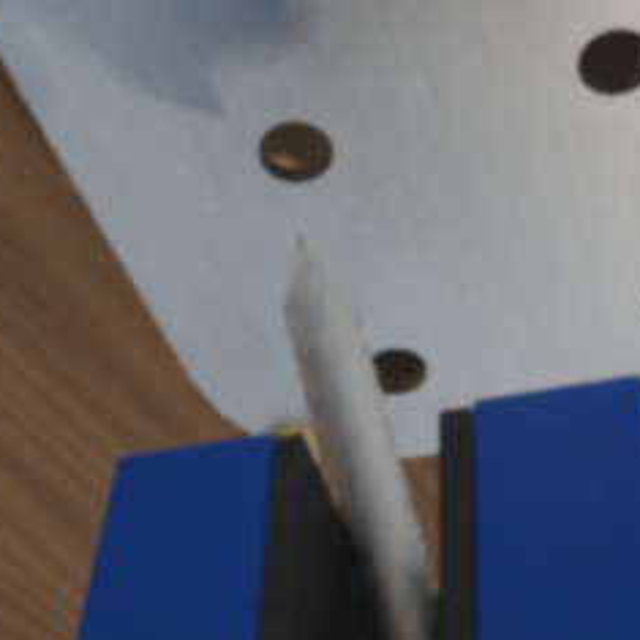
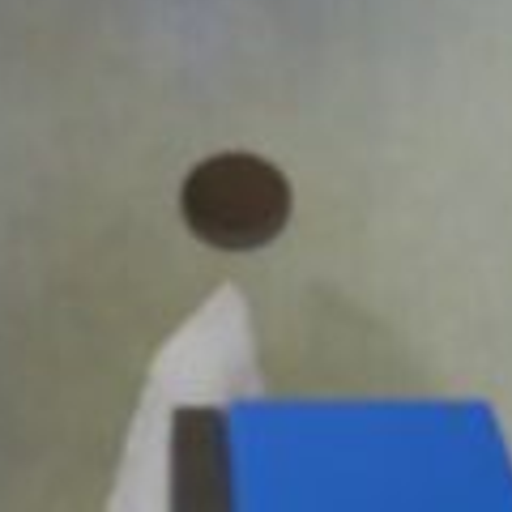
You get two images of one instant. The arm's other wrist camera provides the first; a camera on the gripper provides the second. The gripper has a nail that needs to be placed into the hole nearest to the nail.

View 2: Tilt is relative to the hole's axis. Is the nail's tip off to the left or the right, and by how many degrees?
The right, 10°
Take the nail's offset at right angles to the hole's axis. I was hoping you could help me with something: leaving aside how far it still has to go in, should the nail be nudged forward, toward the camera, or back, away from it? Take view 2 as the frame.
back
